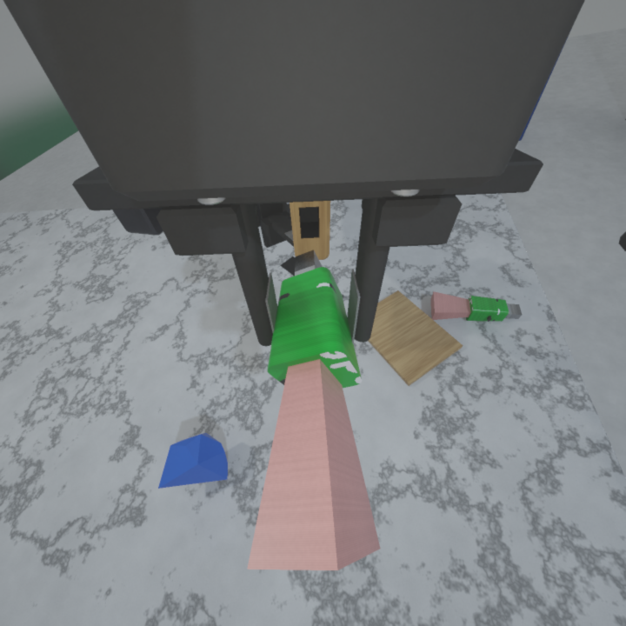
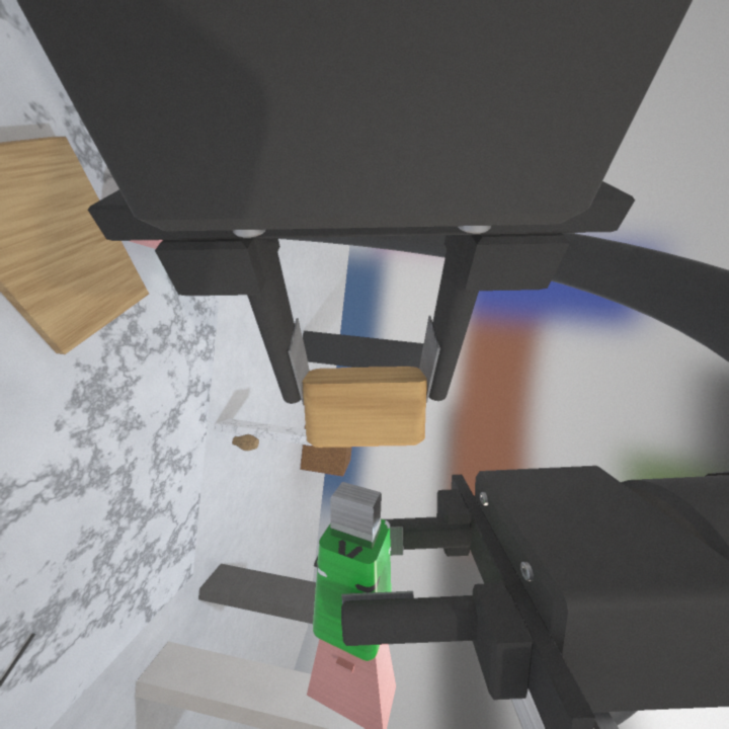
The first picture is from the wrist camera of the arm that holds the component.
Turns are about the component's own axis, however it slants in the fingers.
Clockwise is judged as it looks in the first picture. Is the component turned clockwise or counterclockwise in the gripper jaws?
Counterclockwise
